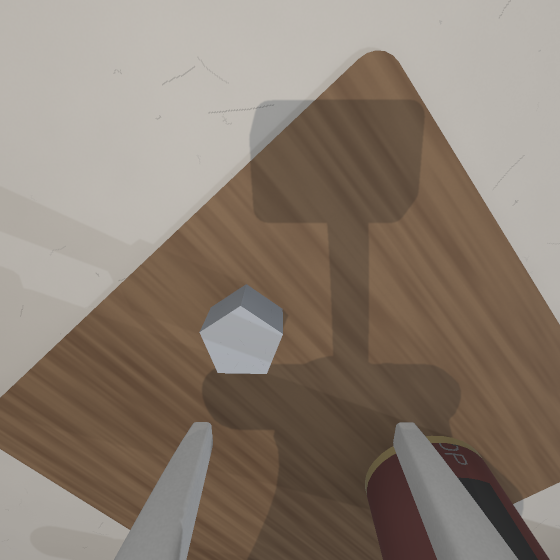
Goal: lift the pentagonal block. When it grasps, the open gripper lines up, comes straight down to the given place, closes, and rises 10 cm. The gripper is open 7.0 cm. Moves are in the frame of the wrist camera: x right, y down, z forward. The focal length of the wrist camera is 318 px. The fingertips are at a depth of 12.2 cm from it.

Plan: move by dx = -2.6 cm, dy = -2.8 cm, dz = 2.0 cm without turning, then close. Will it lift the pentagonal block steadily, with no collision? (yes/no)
yes
